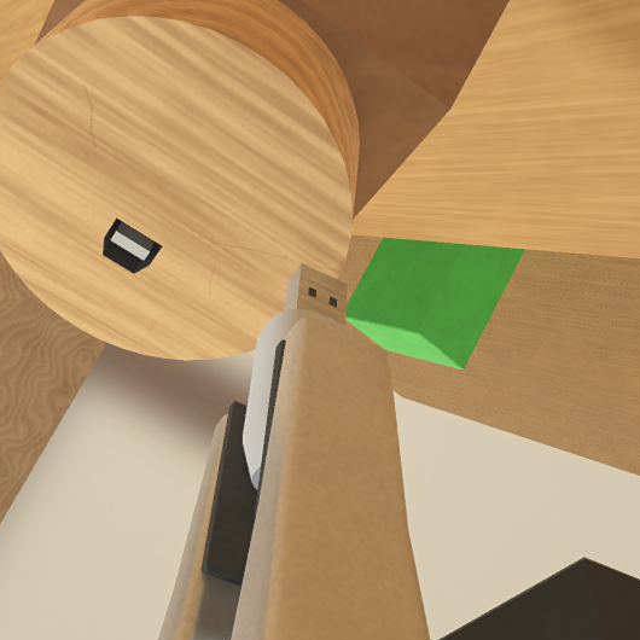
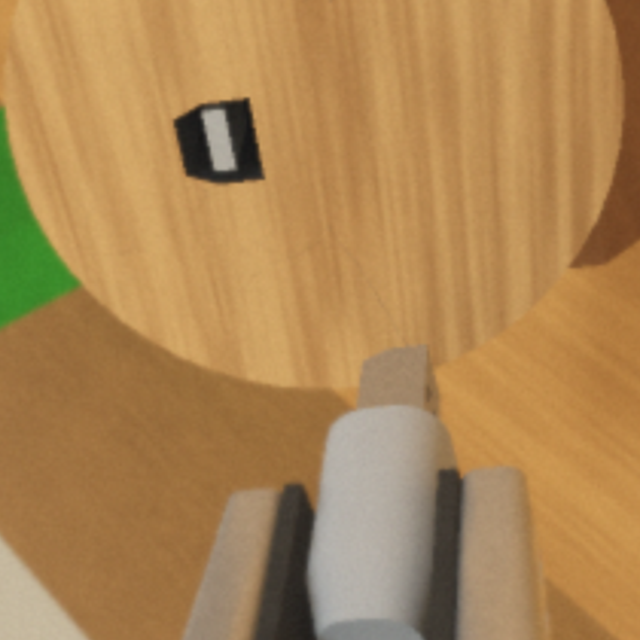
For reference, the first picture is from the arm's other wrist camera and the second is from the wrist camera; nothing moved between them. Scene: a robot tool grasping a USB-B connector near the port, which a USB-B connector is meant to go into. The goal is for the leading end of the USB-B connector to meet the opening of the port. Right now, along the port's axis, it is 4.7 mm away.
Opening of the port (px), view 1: [128, 248]
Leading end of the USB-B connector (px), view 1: [312, 287]
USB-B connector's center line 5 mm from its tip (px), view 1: [311, 309]
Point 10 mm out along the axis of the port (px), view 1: [111, 282]
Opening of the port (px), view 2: [218, 144]
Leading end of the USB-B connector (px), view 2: [401, 374]
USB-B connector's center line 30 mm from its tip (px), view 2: [380, 595]
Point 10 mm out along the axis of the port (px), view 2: [204, 190]
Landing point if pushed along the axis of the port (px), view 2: [401, 349]
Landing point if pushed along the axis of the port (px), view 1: [315, 270]
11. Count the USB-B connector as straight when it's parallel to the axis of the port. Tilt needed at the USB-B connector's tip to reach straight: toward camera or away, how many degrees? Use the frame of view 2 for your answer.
Away, 6°
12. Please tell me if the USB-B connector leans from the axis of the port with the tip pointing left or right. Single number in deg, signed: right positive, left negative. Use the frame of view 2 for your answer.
3
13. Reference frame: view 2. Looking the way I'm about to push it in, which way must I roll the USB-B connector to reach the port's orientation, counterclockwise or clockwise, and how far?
Clockwise, 6°.
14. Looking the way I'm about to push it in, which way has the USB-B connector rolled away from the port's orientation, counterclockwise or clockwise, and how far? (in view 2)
Counterclockwise, 6°.
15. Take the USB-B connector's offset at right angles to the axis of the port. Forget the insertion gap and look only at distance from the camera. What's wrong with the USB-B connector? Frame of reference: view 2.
Too far from the camera.
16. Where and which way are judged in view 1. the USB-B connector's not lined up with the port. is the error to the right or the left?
to the right
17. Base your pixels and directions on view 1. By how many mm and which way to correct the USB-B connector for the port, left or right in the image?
30 mm left
